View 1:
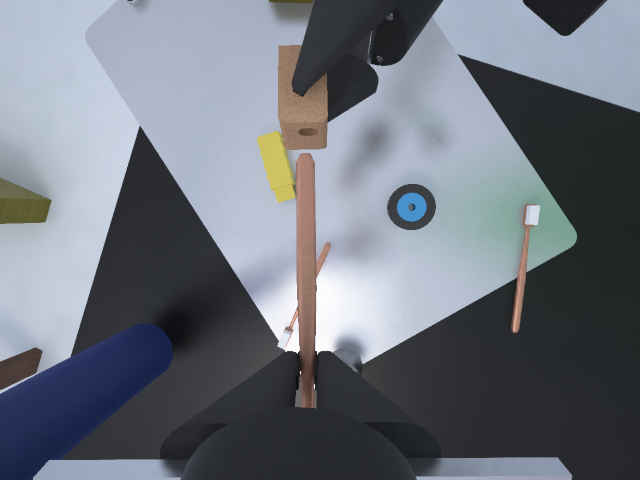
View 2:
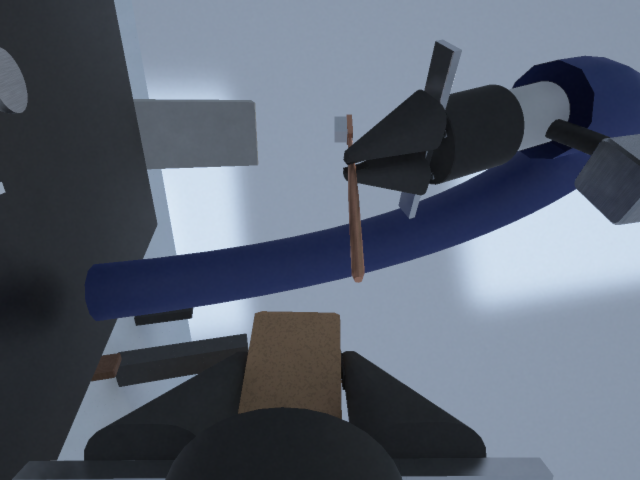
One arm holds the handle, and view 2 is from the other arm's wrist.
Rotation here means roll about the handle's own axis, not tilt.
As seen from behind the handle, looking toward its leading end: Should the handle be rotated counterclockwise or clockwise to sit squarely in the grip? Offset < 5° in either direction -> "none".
none
